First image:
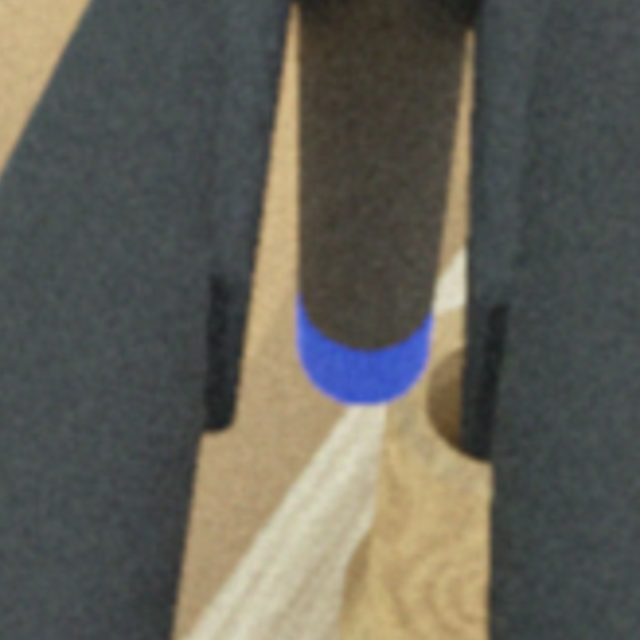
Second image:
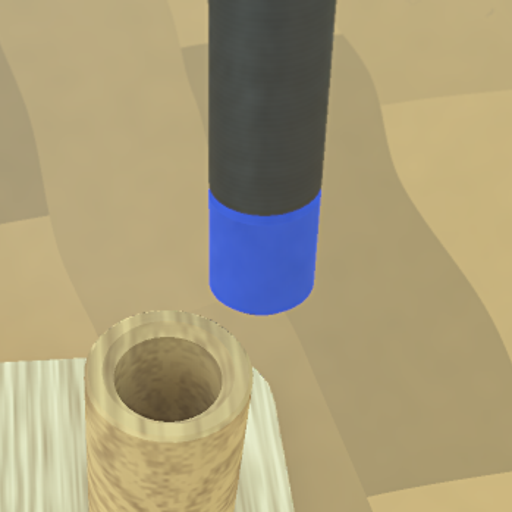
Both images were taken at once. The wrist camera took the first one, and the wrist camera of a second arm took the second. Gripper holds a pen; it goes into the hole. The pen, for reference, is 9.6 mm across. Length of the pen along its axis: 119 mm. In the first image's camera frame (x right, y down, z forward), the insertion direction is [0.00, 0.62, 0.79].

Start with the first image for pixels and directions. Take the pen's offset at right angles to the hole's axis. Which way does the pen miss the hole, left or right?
left
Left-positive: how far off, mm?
10.0 mm
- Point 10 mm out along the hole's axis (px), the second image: [172, 298]
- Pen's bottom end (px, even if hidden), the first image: [363, 347]
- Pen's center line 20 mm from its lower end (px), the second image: [268, 97]
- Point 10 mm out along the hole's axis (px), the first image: [507, 330]
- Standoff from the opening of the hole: 5.5 mm
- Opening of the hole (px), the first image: [494, 395]
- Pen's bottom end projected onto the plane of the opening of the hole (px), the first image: [359, 383]
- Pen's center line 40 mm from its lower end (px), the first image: [378, 103]
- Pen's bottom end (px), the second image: [260, 288]
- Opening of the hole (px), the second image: [168, 371]
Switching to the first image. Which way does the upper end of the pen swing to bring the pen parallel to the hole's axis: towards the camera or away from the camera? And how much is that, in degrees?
Away, 7°
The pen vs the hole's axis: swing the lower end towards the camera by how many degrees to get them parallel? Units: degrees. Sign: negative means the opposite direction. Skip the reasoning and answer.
+7
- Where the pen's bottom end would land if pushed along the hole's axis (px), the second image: [255, 327]
